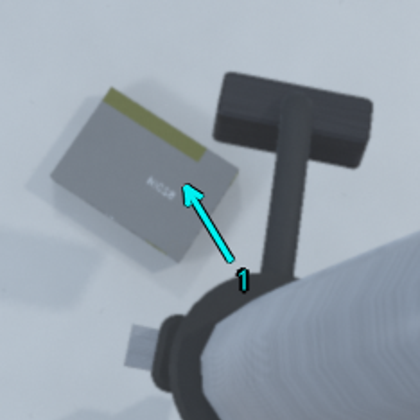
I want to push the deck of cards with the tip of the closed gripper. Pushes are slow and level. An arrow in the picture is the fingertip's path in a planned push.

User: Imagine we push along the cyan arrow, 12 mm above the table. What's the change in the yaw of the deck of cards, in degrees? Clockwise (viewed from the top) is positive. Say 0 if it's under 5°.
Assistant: -15
